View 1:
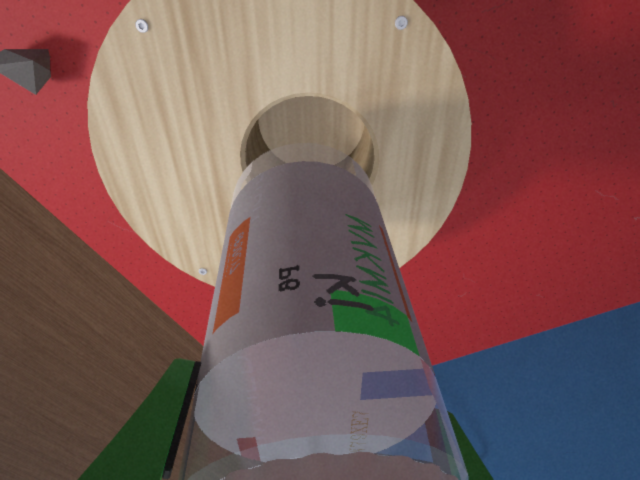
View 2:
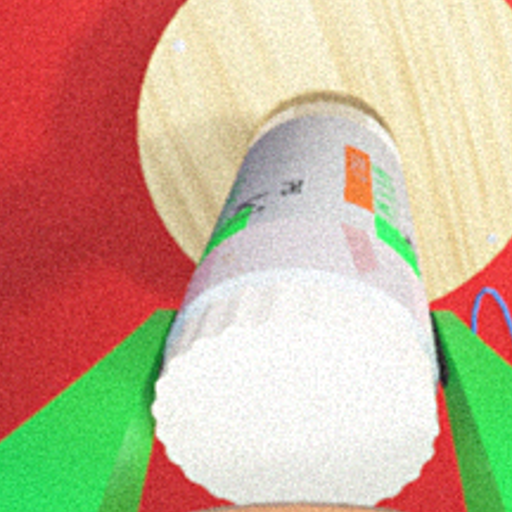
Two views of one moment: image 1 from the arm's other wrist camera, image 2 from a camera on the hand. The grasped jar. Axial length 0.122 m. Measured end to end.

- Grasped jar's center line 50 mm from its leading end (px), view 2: [315, 246]
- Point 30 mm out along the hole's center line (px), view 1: [308, 197]
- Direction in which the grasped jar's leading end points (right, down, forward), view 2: [0.08, -0.46, 0.88]
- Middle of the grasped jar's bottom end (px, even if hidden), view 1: [304, 206]
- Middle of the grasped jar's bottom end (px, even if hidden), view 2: [322, 177]
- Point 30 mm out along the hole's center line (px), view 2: [322, 194]
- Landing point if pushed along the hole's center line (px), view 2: [321, 150]
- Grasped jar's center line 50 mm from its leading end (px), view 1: [309, 294]
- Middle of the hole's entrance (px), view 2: [320, 164]

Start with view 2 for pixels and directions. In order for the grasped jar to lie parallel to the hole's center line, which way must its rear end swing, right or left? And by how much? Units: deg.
Right, 4°

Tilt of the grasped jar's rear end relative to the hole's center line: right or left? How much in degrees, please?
Left, 4°
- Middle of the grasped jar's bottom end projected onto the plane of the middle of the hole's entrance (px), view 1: [305, 173]

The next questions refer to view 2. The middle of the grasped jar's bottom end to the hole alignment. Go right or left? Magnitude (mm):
Left, 0.4 mm

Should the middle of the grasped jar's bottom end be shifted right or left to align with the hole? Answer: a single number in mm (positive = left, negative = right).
0.4
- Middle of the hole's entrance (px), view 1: [309, 162]

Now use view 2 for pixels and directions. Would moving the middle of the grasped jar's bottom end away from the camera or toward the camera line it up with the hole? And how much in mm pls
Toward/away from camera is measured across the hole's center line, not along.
Away, 5.8 mm

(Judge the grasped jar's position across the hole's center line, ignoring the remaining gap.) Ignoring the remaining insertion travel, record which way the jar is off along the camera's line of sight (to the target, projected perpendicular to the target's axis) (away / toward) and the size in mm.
Toward, 5.8 mm
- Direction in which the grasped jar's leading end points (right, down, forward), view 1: [-0.07, -0.61, 0.79]

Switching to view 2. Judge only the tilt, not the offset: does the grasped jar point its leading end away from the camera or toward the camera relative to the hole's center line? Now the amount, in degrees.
0°
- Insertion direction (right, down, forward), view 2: [0.01, -0.45, 0.89]
